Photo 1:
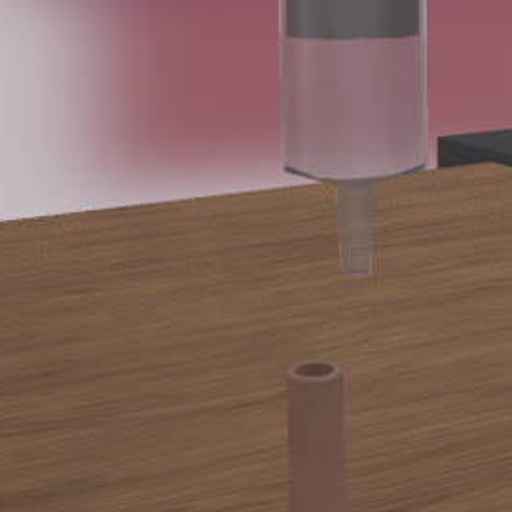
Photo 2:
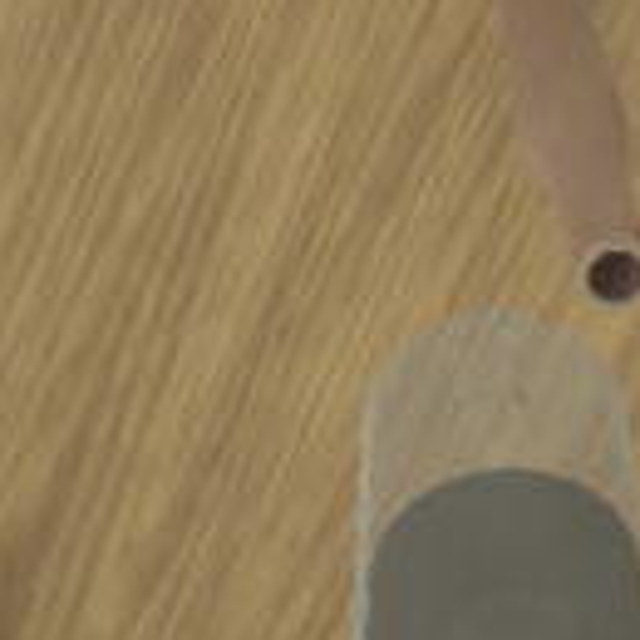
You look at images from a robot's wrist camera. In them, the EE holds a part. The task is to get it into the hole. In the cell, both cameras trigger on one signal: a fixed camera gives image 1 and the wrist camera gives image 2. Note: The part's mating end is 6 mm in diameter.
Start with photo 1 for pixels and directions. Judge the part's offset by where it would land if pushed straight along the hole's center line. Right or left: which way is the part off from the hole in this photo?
It's off to the right.

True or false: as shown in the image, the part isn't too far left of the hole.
True

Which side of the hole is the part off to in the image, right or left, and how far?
Right, 7 mm

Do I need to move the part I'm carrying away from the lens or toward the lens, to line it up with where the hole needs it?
I need to move it away from the lens.

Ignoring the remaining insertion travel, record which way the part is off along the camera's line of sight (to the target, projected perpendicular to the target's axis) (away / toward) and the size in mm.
Toward, 16 mm
